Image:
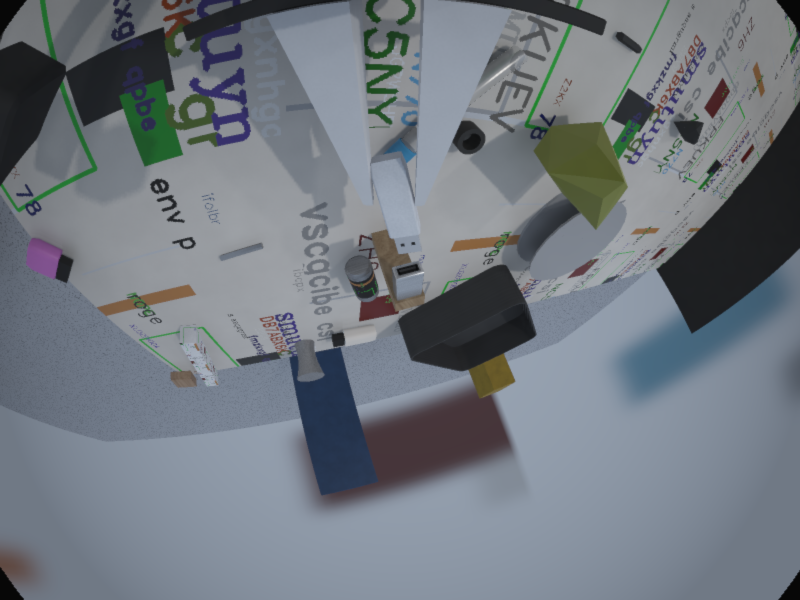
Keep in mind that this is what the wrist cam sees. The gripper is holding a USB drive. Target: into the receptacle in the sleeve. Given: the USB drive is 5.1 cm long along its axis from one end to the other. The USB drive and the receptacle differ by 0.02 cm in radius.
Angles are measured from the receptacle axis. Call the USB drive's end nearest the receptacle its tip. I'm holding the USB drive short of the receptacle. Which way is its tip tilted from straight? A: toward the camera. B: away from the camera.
A
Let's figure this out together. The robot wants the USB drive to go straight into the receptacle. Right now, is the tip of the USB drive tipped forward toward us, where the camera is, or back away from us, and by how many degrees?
Forward toward us, 13.4 degrees.
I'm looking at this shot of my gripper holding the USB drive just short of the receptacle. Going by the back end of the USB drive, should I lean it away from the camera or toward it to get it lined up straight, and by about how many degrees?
Toward the camera, 13.4°
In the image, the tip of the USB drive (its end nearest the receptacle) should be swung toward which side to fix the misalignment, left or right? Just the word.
left
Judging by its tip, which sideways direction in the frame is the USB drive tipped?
Right
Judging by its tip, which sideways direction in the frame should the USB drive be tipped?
Left
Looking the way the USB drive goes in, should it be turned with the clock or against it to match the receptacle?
Against it
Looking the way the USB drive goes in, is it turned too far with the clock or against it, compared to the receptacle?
With it
